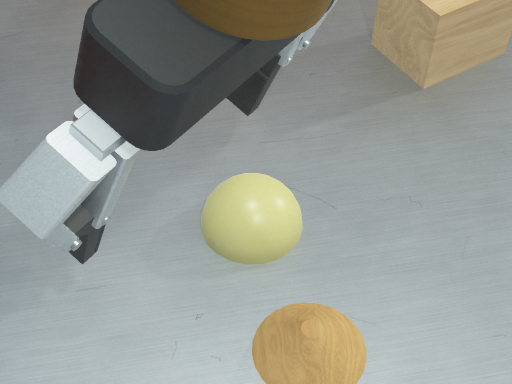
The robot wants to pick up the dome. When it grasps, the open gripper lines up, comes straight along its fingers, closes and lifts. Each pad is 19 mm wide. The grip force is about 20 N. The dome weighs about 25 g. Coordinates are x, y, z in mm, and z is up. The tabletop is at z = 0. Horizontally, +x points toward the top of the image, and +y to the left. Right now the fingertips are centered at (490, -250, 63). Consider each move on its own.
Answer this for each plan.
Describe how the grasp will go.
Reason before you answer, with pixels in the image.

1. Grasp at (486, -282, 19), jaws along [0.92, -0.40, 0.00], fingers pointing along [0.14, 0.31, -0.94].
Open fingertips: (186, 317) and (275, 165)
Their height above the table: 19 mm
Way in: clear.
The fingers overlap it by 9 mm from their tips.
They meet a corner or a slope.
That's too steep for friction to hold.
Answer: It slips out of the fingers as they lift.

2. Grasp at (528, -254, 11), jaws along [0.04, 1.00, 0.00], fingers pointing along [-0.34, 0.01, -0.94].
Open fingertips: (85, 178) and (281, 186)
Their height above the table: 11 mm
Way in: a finger hits the dome at (282, 186).
Answer: A finger hits the dome on the way in.
